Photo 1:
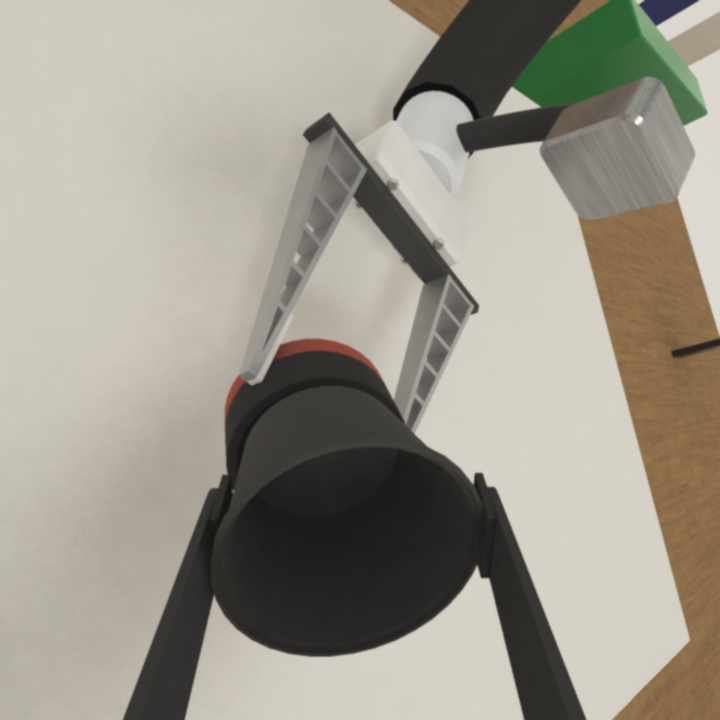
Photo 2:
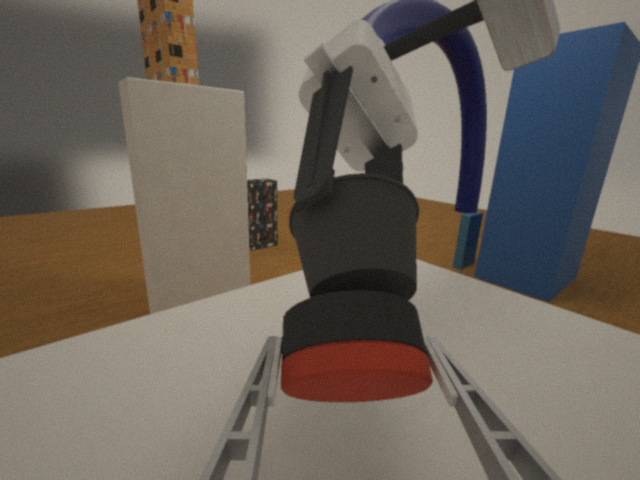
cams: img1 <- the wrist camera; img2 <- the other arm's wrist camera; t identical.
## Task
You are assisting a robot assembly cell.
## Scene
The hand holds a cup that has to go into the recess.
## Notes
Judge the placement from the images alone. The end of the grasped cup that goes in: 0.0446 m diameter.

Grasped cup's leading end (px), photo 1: (323, 455)
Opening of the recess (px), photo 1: (320, 458)
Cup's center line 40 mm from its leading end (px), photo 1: (354, 559)
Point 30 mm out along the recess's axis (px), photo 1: (338, 526)
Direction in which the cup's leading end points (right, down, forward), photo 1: [-0.21, -0.44, 0.87]
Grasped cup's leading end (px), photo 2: (362, 295)
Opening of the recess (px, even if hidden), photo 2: (349, 319)
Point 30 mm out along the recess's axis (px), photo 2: (343, 258)
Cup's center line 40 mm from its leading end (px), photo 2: (352, 220)
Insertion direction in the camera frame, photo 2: [0.02, 0.81, -0.58]
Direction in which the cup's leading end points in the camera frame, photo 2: [0.03, 0.81, -0.58]
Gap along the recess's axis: 8.9 mm
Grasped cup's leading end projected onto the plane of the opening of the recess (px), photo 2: (364, 315)
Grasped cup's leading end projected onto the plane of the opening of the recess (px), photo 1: (318, 437)
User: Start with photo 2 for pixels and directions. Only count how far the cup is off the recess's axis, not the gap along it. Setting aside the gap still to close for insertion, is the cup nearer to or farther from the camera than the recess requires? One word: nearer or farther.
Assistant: nearer
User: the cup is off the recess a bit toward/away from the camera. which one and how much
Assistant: toward, 3.5 mm
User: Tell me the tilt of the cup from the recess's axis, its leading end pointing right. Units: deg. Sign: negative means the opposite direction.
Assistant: 1
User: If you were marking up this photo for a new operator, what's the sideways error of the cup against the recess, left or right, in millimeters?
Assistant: Right, 6.6 mm
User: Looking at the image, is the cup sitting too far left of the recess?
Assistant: No
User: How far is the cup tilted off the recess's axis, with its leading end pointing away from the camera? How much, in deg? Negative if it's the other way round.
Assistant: 0
